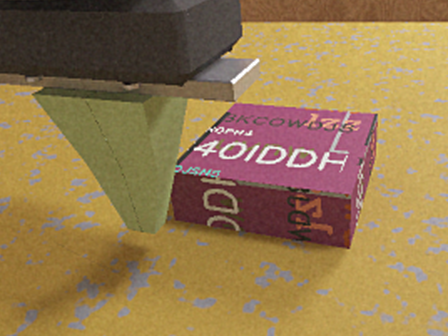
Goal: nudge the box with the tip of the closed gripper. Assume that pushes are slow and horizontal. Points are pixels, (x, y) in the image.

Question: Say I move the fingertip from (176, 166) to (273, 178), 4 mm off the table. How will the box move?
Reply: It slides along with almost no turn.

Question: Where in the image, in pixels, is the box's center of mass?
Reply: (283, 163)

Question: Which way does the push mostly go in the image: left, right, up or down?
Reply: right
